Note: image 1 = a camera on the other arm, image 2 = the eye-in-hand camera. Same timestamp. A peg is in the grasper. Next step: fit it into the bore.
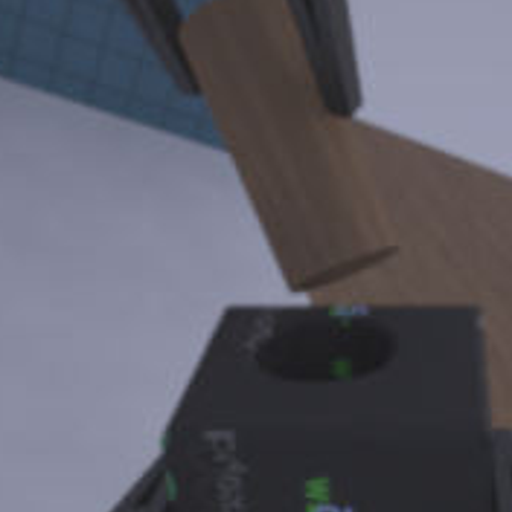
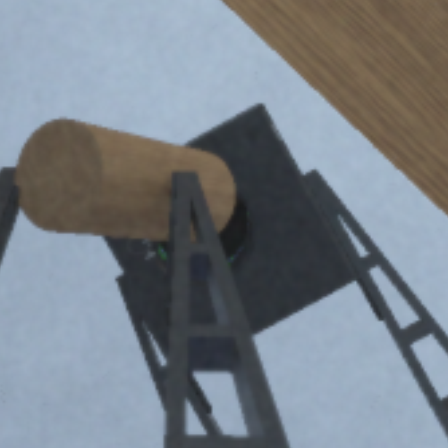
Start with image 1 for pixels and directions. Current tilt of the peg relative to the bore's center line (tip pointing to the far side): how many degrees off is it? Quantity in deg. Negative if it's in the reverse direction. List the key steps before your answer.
If it were straight, the peg would be seen about 69° from end-on
It's seen about 97° from end-on
Its tail end leans 97 - 69 = 28° to the far side, so its tip points to the near side
Answer: -28
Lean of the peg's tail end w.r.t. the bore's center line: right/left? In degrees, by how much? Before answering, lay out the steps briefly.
Tip at (345, 270)
30 mm back along its center line: (275, 106)
If it were straight, that would be at (334, 88)
The difference has a component of 61.9 px left
At about 6.18 px/mm, that's 61.9 / 6.18 = 10.0 mm
Its tail end leans asin(10.0 / 30) = 19° that way, so its tip points right
Answer: 19° left
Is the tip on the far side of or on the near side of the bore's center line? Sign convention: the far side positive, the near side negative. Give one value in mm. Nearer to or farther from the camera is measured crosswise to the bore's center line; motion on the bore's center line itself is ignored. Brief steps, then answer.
Tip at (345, 270), bore at (324, 346)
Gap along the axis ≈ 10.2 mm
Pushed straight in, it lands at (348, 324)
Its miss has a component of 21.1 px to the far side
Scale that way ≈ 2.41 px/mm
Offset = 21.1 / 2.41 = 8.8 mm
Answer: 8.8
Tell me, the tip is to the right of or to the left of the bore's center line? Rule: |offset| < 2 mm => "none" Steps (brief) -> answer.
Tip at (345, 270), bore at (324, 346)
Gap along the axis ≈ 10.2 mm
Pushed straight in, it lands at (348, 324)
Its miss has a component of 25.7 px right
Scale that way ≈ 5.76 px/mm
Offset = 25.7 / 5.76 = 4.5 mm
Answer: right
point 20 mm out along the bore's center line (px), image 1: (315, 233)
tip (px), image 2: (194, 196)
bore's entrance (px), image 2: (201, 232)
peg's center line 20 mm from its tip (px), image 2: (142, 188)
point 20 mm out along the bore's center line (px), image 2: (202, 245)
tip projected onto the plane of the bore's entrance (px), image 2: (194, 191)
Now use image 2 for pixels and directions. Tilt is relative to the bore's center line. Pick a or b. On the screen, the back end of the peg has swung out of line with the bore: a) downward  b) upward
b
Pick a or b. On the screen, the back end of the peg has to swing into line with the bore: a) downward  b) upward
a
